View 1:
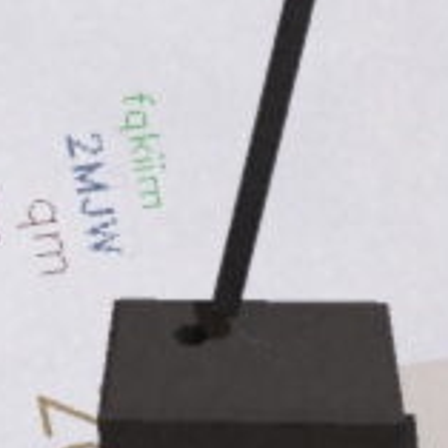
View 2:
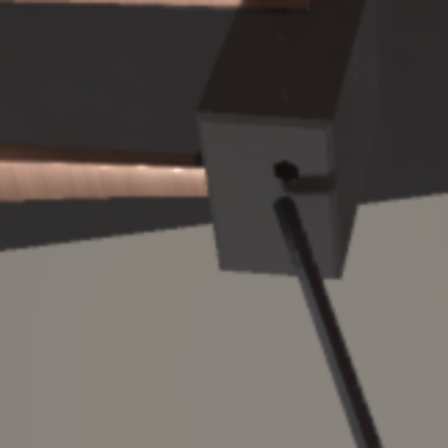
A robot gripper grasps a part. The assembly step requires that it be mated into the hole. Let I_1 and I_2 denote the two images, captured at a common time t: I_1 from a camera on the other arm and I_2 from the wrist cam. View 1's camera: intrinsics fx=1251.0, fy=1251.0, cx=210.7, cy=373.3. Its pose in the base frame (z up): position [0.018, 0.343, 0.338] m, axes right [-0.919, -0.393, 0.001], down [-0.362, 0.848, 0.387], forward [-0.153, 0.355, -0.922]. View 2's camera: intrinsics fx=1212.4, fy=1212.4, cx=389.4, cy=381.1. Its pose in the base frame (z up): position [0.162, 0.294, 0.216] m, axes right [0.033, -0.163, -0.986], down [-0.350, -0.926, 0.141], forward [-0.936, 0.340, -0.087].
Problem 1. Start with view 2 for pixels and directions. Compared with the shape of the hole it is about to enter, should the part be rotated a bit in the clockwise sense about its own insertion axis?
Yes
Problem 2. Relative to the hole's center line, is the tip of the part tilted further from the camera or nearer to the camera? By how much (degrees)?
Nearer, 6°
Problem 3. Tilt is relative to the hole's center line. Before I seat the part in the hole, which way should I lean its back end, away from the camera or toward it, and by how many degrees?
Toward the camera, by 6 degrees.
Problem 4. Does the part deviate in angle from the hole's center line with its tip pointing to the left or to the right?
Left
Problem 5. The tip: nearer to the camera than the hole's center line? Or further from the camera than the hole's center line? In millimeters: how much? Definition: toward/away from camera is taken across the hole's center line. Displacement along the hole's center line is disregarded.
Further, 3 mm
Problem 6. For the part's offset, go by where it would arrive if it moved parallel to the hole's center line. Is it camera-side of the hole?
No.
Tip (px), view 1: x=223, y=313
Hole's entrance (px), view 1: x=191, y=334
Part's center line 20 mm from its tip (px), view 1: x=268, y=128
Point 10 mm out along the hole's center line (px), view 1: x=190, y=257
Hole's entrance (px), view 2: x=286, y=171
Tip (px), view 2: x=283, y=202
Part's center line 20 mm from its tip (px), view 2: x=320, y=306
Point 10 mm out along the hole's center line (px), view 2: x=273, y=213
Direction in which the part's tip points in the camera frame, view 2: [-0.31, -0.82, 0.48]
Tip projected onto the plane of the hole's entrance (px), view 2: x=286, y=190
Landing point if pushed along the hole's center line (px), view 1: x=223, y=335
